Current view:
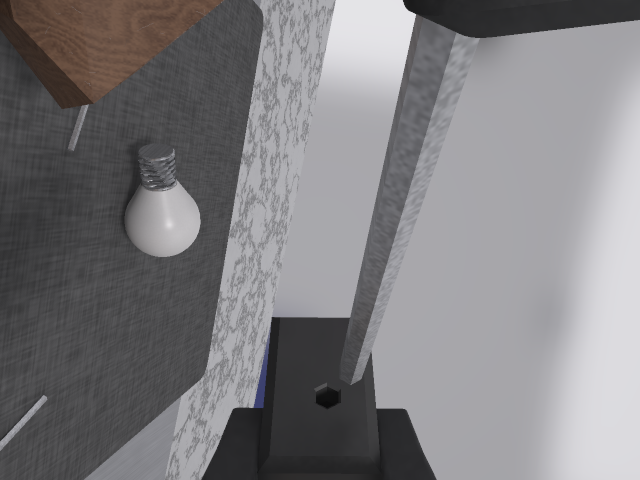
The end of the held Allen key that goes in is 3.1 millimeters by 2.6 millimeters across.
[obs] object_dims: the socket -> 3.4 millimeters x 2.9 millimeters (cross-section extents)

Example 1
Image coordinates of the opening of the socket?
[327, 395]

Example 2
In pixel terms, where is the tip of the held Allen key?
[350, 373]

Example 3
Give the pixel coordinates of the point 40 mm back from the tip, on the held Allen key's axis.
[405, 175]

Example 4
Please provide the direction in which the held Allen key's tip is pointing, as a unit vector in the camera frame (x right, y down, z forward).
[-0.04, 0.50, 0.86]

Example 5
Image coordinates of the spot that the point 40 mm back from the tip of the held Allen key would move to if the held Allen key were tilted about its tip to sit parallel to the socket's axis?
[370, 51]

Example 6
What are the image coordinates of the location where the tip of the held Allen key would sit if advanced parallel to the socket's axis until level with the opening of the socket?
[348, 401]

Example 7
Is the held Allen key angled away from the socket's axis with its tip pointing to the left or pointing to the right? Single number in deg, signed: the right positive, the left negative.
-3

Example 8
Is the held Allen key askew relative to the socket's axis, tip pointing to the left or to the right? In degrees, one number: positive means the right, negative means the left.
-3

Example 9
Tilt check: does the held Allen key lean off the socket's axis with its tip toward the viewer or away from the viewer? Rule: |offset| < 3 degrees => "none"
away

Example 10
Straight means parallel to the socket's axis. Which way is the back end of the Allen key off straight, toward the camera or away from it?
Toward the camera, by 20°.

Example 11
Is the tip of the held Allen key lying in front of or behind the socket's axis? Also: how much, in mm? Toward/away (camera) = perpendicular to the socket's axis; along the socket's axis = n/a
in front, 0.8 mm

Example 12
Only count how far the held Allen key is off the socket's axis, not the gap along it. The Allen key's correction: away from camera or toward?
Away from the camera.

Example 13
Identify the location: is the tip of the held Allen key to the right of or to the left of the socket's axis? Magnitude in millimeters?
right, 2.8 mm
